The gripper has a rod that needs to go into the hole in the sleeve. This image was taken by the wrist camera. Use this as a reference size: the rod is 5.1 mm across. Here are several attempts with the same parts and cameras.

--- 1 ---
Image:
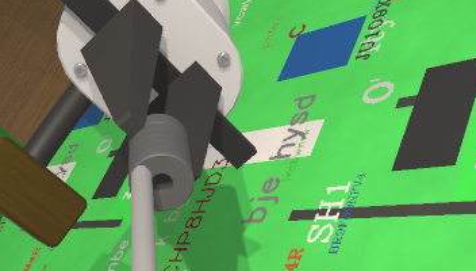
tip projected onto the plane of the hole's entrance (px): (141, 165)
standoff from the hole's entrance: 2.6 mm

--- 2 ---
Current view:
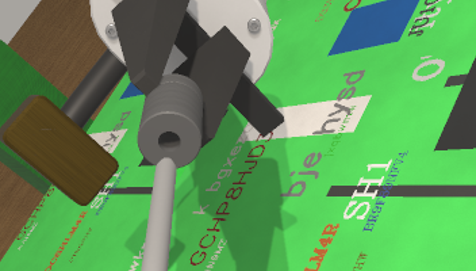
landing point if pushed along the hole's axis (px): (169, 141)
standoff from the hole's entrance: 11.3 mm

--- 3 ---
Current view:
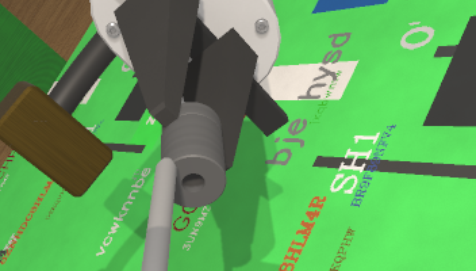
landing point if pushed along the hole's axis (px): (166, 162)
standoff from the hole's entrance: 0.3 mm

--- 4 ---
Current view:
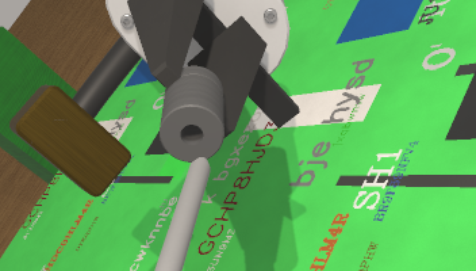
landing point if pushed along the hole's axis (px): (202, 139)
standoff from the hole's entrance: 12.0 mm

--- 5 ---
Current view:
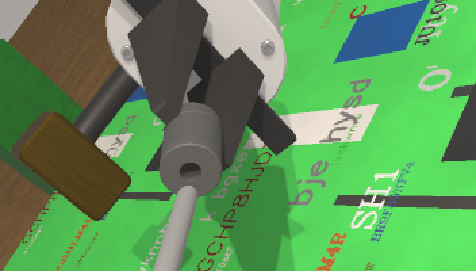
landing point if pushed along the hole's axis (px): (190, 168)
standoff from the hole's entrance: 11.4 mm

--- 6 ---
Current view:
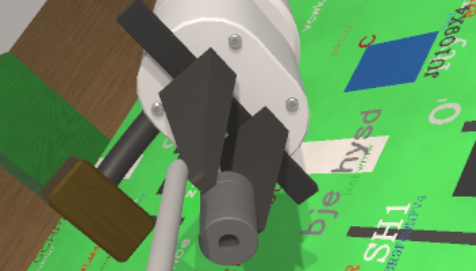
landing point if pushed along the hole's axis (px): (180, 148)
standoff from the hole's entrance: 8.6 mm

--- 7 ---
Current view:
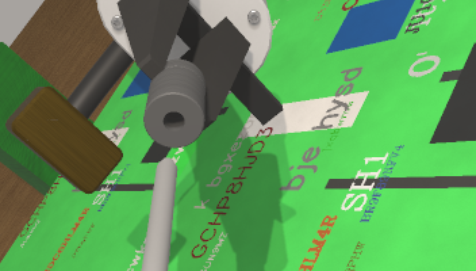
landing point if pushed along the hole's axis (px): (172, 121)
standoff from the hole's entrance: 23.6 mm

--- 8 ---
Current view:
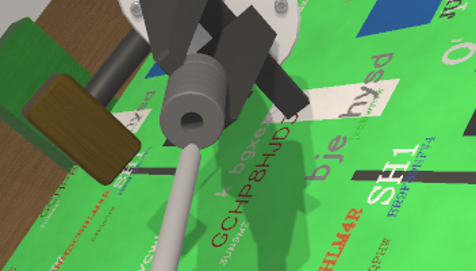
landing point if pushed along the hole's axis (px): (195, 125)
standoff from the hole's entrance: 12.4 mm
